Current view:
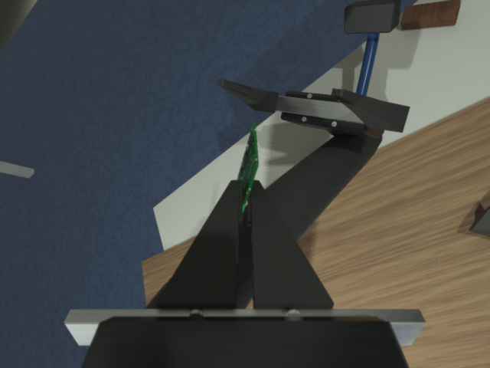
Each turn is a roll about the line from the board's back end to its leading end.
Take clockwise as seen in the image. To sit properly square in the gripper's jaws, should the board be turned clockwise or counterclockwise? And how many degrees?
14 deg counterclockwise

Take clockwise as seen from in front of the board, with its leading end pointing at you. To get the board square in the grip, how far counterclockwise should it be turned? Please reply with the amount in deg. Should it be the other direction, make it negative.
-14

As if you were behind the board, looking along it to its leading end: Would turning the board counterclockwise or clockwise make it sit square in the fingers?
Counterclockwise
